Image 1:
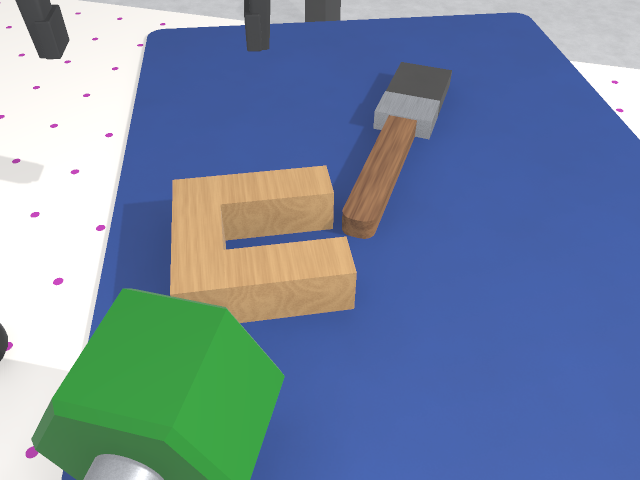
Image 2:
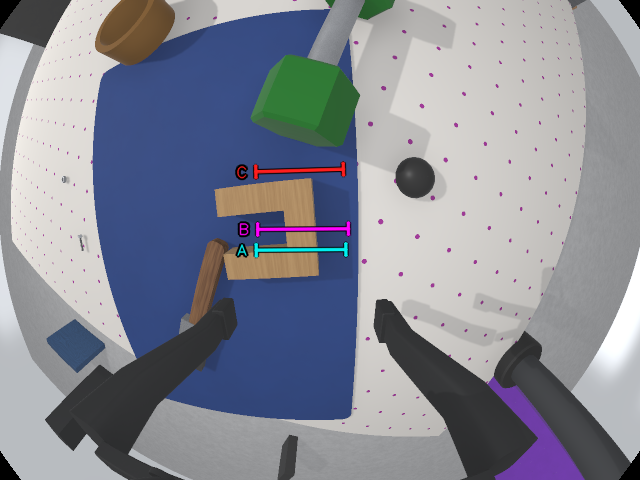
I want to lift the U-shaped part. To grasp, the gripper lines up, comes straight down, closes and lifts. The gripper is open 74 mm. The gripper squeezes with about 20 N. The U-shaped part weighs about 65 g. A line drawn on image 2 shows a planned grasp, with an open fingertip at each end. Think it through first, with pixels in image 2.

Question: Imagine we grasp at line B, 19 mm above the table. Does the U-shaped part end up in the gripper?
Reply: Open fingertips: (257, 229) and (348, 228)
Way in: clear.
The fingers overlap it by 5 mm from their tips.
Width at the pads: 23 mm
Once gripped, the pads press on it head-on.
Weight: about 65 g
Center of mass: (273, 229), 24 mm horizontally from the middle of where it's gripped
The pads can hold that.
Answer: Yes
